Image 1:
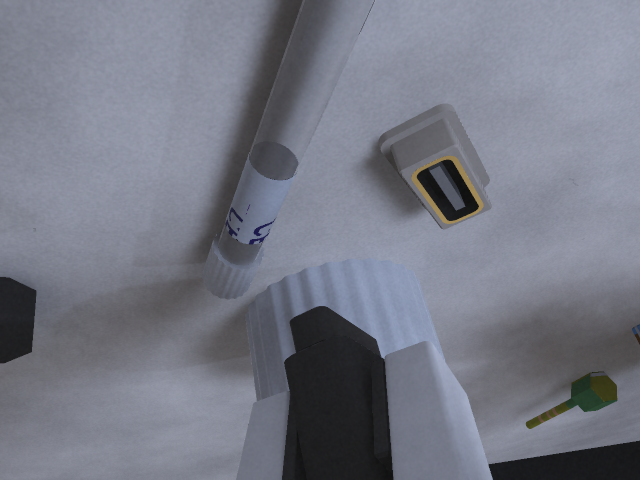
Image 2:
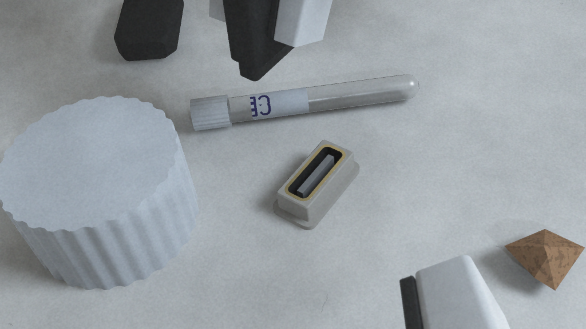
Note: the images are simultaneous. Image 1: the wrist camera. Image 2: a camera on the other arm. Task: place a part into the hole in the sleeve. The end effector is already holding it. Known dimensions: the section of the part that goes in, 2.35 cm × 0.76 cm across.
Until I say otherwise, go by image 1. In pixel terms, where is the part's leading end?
(335,331)

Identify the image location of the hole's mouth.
(449,192)

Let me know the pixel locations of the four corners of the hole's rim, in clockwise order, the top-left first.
(413,174), (449,156), (480,208), (449,222)

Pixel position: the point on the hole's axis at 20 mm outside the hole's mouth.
(481,272)

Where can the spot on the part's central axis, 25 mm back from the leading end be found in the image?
(371,469)

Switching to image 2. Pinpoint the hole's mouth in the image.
(315,171)

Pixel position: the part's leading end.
(268,59)

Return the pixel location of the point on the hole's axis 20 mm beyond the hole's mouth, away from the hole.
(312,129)

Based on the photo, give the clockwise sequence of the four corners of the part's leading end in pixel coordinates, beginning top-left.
(237,75), (280,37), (298,44), (256,83)

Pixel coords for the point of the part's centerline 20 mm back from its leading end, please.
(263,8)

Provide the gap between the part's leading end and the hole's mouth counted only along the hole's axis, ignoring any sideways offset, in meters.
0.0265 m

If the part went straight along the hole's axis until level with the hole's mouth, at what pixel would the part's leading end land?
(276,116)

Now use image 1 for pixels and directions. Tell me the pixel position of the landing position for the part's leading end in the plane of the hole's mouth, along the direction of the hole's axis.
(309,215)

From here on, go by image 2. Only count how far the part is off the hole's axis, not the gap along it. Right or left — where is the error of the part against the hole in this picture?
Left

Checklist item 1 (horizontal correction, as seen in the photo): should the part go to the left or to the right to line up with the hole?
Right

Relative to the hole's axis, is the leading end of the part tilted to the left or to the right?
Left

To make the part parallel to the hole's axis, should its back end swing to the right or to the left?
Left

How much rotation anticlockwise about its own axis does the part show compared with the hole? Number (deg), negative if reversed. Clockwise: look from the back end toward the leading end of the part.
0.0

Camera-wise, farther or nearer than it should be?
Farther

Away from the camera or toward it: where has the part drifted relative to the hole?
Away from it
